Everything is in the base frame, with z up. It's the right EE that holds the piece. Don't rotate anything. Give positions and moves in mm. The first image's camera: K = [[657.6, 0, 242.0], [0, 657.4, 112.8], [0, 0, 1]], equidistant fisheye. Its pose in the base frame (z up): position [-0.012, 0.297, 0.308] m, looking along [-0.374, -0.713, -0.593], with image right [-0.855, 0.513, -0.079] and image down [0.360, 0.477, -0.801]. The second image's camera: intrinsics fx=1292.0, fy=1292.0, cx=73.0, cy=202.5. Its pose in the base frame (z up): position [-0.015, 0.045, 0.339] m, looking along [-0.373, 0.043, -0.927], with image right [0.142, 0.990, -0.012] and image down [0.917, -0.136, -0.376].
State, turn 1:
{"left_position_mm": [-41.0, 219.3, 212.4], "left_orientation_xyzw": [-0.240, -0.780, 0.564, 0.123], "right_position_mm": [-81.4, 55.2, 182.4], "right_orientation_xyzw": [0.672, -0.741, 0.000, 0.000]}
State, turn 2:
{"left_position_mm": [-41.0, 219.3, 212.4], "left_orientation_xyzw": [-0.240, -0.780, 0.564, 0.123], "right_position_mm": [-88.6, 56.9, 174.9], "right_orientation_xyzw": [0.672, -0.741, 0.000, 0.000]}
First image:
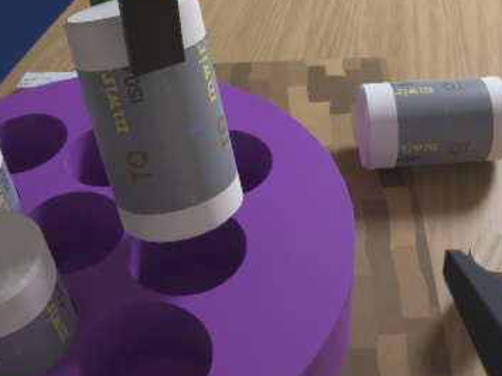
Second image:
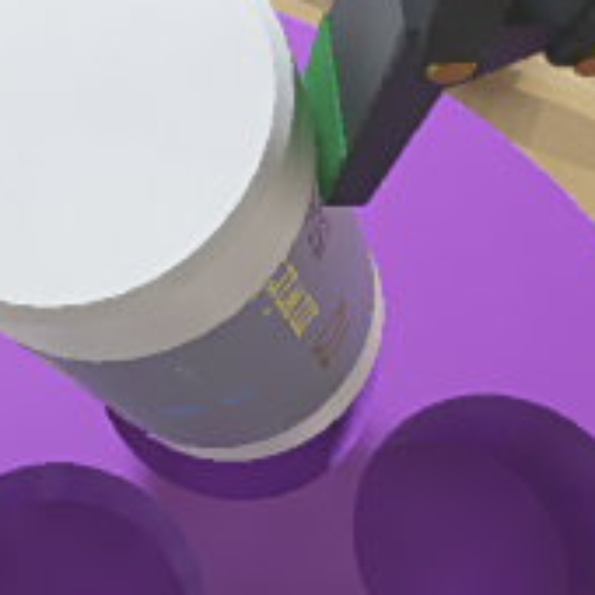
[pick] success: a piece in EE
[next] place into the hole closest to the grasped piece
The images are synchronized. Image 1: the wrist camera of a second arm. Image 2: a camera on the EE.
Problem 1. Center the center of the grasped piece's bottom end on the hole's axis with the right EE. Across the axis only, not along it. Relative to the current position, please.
[3.0, 1.8, 0.0]
